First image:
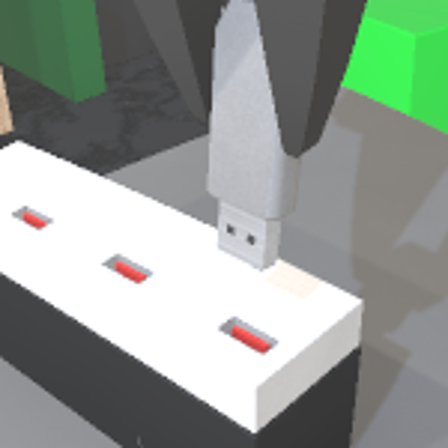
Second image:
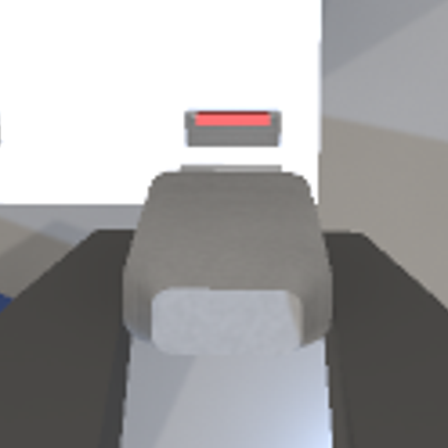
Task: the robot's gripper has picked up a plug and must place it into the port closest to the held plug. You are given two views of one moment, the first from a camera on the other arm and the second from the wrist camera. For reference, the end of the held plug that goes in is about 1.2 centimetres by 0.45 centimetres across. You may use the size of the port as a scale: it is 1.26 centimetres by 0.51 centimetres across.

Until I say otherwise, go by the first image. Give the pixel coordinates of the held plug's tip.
(246, 257)
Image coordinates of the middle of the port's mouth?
(248, 335)
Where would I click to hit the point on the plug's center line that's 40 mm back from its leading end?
(261, 58)
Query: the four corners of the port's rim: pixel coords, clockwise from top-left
(217, 328), (233, 317), (278, 342), (262, 354)
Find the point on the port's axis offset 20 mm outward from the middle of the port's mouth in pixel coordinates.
(246, 257)
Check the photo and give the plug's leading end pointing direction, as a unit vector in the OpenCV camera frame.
[-0.01, 0.76, 0.64]
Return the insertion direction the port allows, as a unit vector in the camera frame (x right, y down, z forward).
[0.09, 0.69, 0.72]
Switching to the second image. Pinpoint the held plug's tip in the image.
(230, 182)
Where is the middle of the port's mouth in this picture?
(233, 128)
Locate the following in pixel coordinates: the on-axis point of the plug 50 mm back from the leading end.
(226, 321)
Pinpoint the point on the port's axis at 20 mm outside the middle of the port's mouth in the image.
(232, 183)
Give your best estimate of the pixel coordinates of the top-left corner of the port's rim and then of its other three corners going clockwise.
(184, 110), (281, 110), (280, 146), (185, 146)
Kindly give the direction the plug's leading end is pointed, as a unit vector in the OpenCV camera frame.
[-0.01, -0.13, 0.99]
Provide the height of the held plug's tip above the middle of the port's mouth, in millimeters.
20 mm
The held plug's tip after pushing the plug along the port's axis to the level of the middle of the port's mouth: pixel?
(231, 127)
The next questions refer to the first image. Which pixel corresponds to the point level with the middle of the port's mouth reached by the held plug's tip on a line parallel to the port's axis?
(247, 334)
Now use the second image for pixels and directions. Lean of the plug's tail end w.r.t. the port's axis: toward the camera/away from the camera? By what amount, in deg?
toward, 8°
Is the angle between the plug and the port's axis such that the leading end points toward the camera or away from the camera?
away
